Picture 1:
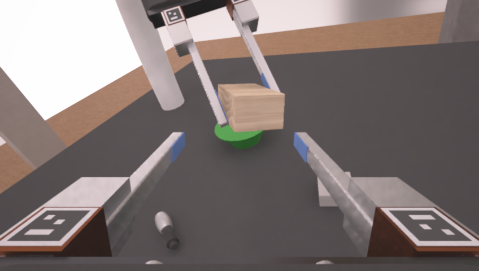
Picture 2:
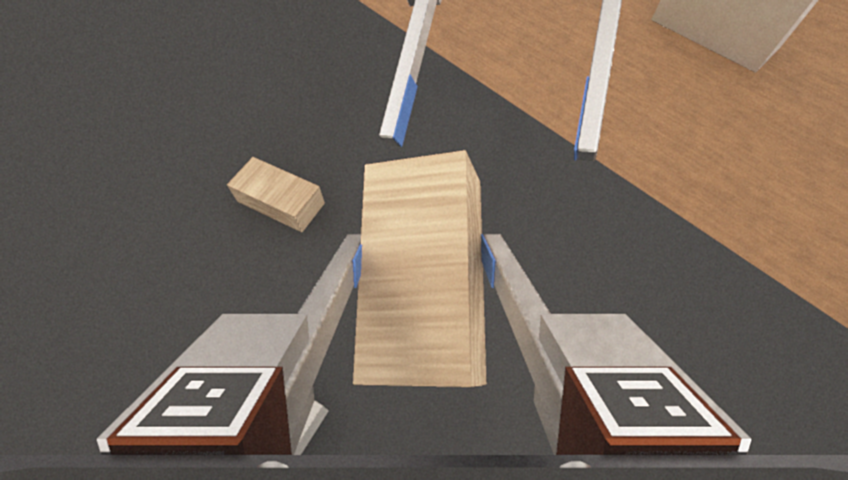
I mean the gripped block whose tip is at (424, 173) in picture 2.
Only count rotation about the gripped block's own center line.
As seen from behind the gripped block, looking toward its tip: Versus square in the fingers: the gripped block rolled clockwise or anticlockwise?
anticlockwise

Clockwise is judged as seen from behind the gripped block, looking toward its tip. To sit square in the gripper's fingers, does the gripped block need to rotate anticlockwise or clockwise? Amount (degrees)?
clockwise, 17.8°

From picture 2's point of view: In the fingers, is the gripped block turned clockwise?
no

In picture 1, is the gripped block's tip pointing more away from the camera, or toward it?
toward
